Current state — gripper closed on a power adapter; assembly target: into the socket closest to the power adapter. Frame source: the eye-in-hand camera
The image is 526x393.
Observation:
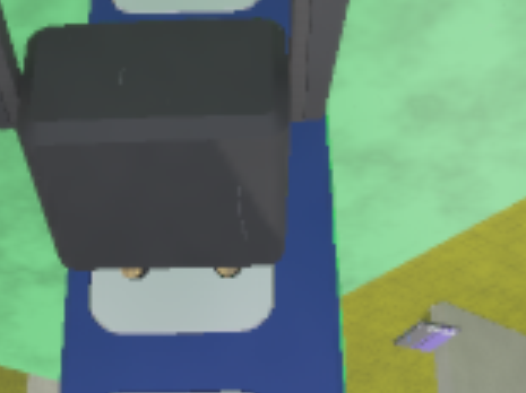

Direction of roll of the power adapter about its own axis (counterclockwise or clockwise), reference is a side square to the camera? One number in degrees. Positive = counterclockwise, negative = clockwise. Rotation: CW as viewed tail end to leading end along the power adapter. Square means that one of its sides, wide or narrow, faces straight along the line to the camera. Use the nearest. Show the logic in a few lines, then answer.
Across its leading end, its midline runs from (120, 269) to (238, 267)
Square to the camera, that would run from (120, 276) to (237, 260)
So it's rolled about 8° clockwise
=> -8

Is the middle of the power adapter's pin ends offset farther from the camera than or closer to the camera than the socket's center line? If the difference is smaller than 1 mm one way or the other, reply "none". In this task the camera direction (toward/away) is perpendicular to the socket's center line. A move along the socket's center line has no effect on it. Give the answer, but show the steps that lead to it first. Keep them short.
Leading end at (179, 268), socket at (181, 266)
Gap along the axis ≈ 8.5 mm
Pushed straight in, it lands at (182, 288)
Its miss has a component of 22.2 px closer to the camera
Scale that way ≈ 4.28 px/mm
Offset = 22.2 / 4.28 = 5.2 mm
=> closer

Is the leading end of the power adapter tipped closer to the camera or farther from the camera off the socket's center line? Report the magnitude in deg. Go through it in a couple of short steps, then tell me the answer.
If it were straight, the power adapter would be seen about 29° from end-on
It's seen about 29° from end-on
Its tail end leans 29 - 29 = 0°
=> 0 degrees
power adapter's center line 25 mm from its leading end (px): (169, 199)
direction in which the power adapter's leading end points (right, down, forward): [0.02, 0.43, 0.90]
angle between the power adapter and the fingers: 0 degrees
